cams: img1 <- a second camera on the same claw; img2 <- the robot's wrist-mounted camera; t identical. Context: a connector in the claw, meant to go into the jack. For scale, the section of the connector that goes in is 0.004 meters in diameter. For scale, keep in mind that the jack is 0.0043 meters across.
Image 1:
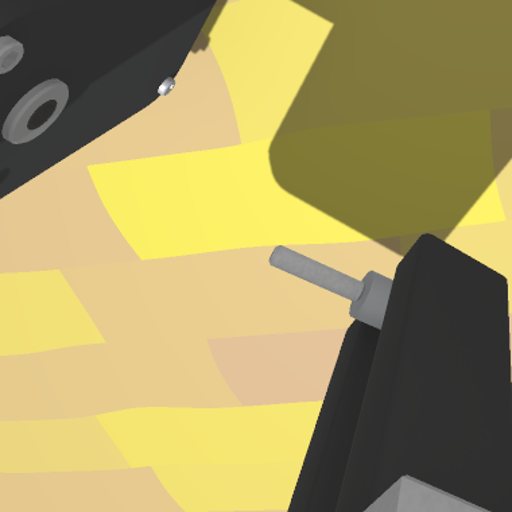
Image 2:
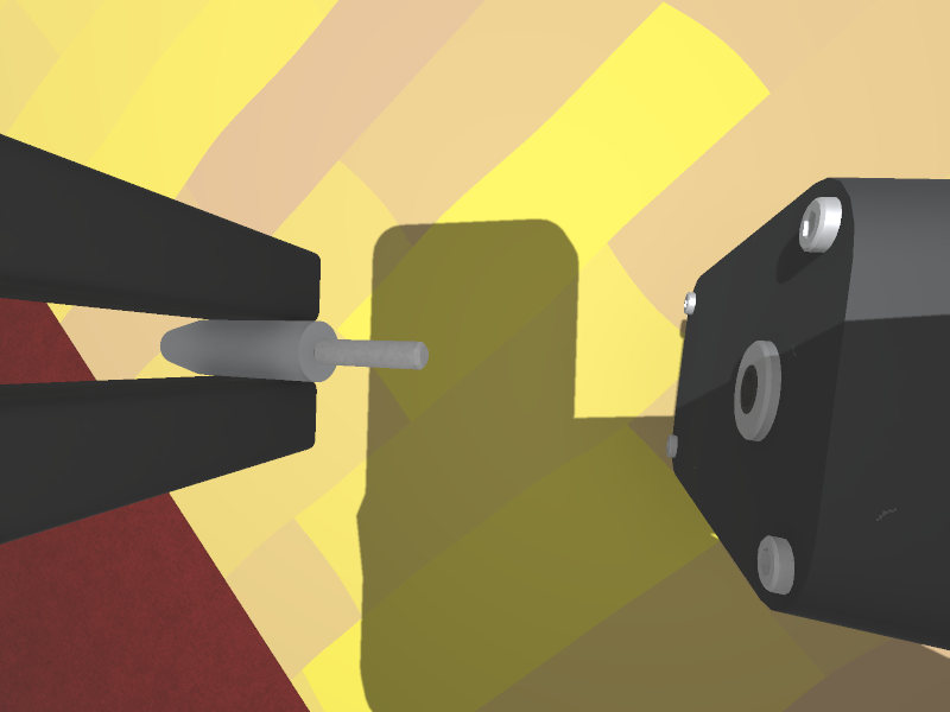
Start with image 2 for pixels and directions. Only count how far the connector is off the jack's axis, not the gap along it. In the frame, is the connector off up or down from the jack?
down
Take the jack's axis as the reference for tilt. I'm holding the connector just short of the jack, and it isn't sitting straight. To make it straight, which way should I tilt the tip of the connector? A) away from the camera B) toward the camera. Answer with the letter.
A
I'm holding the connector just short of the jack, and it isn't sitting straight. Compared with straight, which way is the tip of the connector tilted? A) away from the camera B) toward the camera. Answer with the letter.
B
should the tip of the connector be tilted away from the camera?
yes
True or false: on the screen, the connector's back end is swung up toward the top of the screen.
False
